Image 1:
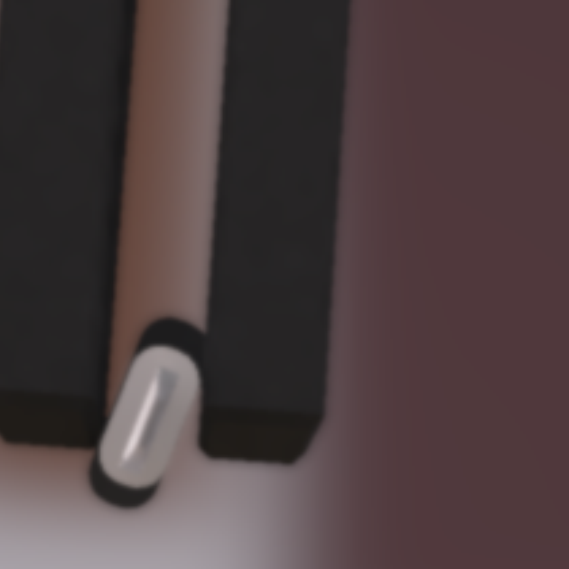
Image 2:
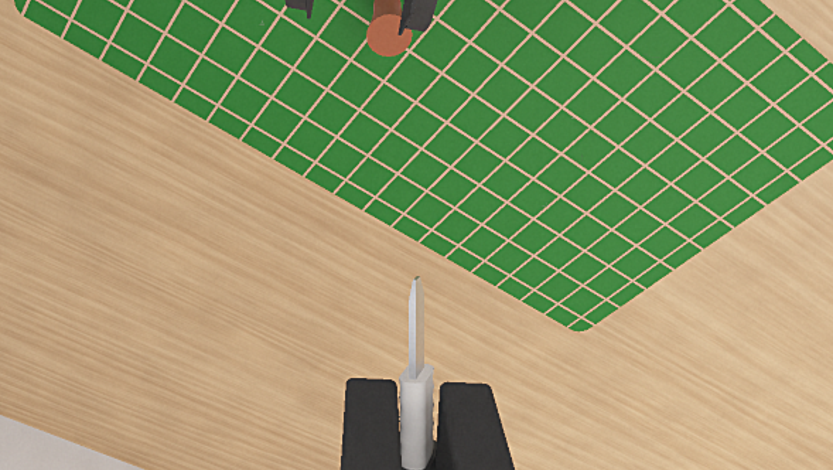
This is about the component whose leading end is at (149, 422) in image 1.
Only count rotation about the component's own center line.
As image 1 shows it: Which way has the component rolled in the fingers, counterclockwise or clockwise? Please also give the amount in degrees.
Clockwise, 18°

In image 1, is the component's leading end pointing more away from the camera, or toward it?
Toward
